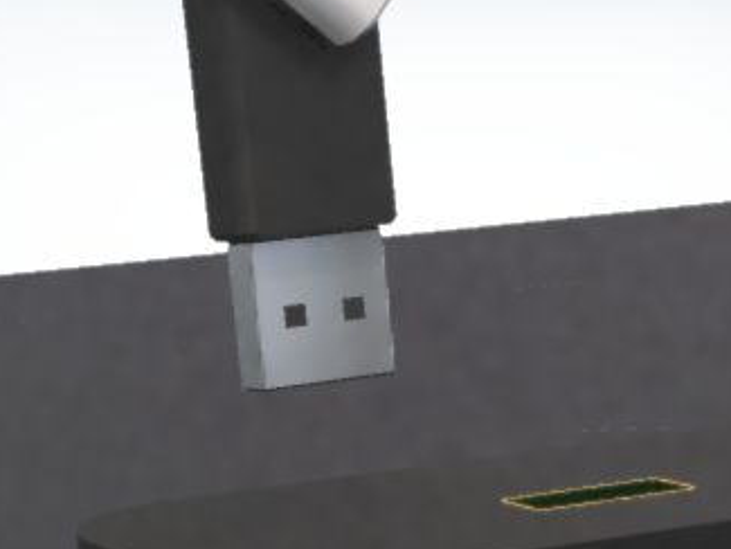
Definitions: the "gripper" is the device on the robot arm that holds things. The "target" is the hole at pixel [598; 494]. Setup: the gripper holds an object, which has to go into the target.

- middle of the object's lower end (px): (319, 382)
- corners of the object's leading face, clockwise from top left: (241, 391), (371, 373), (397, 373), (265, 392)
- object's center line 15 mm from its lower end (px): (300, 196)
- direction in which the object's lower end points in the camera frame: [0.10, 0.98, 0.17]
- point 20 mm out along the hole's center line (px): (589, 206)
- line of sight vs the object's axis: 85.9°
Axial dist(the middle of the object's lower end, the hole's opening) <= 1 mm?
no
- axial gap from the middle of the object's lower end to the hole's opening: 3.6 mm
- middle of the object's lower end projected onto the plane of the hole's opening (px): (321, 426)
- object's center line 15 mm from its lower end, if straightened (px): (310, 196)
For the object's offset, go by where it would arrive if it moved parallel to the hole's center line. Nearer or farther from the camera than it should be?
farther
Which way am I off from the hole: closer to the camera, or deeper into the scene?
Deeper into the scene.
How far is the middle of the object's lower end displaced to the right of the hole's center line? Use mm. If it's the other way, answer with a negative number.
-20.6
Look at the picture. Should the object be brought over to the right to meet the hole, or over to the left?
right
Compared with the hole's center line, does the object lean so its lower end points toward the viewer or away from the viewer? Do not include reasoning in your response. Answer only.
toward
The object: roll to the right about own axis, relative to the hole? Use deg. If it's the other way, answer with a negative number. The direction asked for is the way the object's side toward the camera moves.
0.0
